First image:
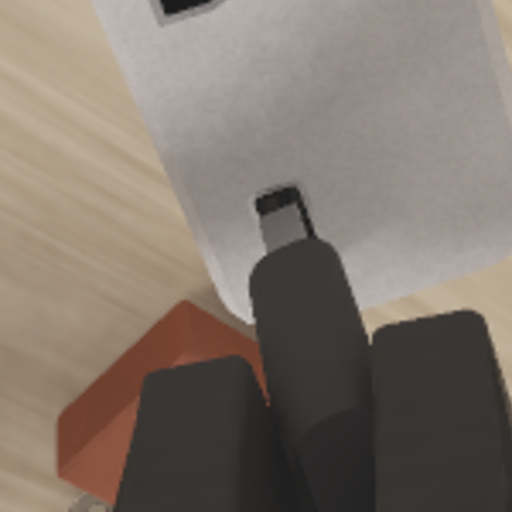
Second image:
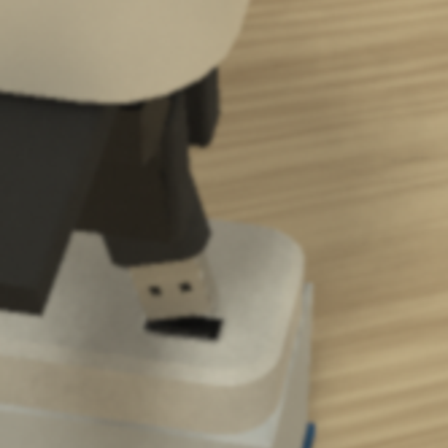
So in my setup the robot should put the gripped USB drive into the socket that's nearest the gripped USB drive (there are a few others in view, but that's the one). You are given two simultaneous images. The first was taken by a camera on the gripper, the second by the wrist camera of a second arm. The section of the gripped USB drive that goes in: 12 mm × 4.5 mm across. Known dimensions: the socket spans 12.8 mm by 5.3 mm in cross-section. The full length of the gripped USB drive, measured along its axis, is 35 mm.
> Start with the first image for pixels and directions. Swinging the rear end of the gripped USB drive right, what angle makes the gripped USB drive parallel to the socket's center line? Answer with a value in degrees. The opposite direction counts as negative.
-4
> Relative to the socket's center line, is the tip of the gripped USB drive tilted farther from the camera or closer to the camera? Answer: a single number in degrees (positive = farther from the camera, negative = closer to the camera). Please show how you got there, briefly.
If it were straight, the gripped USB drive would be seen about 47° from end-on
It's seen about 28° from end-on
Its rear end leans 47 - 28 = 19° closer to the camera, so its tip points farther from the camera
=> 19
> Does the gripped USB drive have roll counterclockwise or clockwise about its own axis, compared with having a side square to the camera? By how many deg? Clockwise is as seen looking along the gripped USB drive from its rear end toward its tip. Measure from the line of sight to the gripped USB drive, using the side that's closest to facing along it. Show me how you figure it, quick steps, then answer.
Across its tip, its midline runs from x=274, y=267 to x=312, y=250
Square to the camera, that would run from x=274, y=266 to x=313, y=252
So it's rolled about 4° counterclockwise
=> 4° counterclockwise
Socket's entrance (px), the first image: x=290, y=232
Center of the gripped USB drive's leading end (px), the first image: x=293, y=259
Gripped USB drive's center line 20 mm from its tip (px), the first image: x=323, y=366
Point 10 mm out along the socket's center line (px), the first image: x=300, y=306
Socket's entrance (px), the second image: x=183, y=324
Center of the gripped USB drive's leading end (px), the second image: x=184, y=309
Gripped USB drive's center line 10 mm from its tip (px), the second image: x=166, y=259
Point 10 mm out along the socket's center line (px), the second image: x=182, y=280
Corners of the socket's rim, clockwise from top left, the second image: x=150, y=308, x=224, y=319, x=217, y=340, x=142, y=330
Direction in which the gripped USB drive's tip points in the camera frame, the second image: [0.22, 0.85, 0.48]
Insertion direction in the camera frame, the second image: [-0.07, 0.78, 0.63]
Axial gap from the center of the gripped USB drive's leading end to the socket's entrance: 3.6 mm
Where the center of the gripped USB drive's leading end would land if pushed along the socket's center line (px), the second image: x=184, y=325
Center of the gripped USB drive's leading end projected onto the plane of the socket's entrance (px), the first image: x=290, y=233
